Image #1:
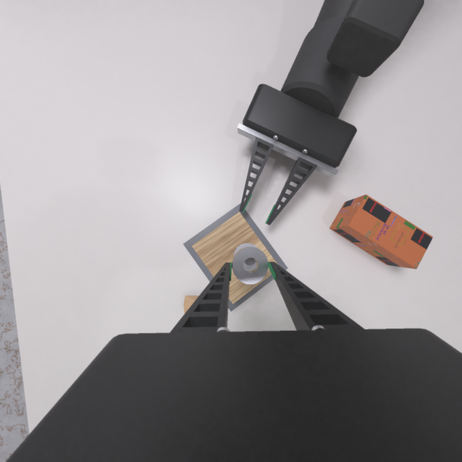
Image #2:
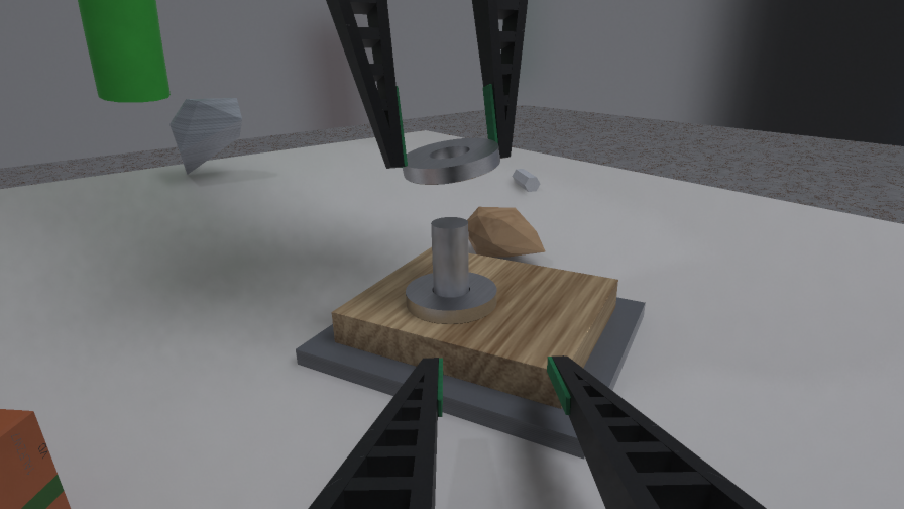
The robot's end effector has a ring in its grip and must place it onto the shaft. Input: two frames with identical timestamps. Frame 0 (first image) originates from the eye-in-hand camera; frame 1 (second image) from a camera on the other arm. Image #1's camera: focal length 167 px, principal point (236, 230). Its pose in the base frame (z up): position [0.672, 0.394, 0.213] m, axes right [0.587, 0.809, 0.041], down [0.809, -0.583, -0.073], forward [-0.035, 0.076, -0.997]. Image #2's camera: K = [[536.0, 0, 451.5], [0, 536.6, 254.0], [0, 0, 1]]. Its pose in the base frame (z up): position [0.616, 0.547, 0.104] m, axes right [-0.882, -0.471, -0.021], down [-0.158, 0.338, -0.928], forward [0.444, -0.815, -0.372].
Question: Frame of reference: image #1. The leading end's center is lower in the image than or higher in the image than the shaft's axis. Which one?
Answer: lower

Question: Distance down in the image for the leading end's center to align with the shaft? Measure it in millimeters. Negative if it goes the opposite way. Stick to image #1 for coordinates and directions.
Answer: -3

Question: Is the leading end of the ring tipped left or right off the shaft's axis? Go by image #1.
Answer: left

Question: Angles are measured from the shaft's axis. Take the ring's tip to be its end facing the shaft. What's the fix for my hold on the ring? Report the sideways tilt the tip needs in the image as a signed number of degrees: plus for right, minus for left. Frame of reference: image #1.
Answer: 9°

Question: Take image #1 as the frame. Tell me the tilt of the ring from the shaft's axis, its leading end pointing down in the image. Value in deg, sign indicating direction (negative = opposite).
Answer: 0
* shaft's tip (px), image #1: (249, 259)
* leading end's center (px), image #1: (249, 264)
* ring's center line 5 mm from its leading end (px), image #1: (250, 265)
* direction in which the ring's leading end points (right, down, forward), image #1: [-0.19, 0.08, 0.98]
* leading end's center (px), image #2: (452, 167)
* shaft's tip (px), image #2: (449, 222)
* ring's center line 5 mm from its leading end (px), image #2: (449, 152)
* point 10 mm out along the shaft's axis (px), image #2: (448, 193)
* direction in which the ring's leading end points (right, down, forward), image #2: [0.15, 0.89, 0.44]
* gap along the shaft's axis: 17 mm
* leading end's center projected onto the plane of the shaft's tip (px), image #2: (453, 218)
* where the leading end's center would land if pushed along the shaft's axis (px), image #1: (247, 262)

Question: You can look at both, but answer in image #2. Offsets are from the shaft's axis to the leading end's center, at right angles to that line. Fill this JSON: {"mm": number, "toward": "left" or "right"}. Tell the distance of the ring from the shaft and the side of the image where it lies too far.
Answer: {"mm": 1, "toward": "right"}

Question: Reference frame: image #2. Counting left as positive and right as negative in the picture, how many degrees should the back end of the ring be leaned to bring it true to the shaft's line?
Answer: -8°

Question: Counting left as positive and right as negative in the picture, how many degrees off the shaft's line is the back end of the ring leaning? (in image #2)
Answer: 8°
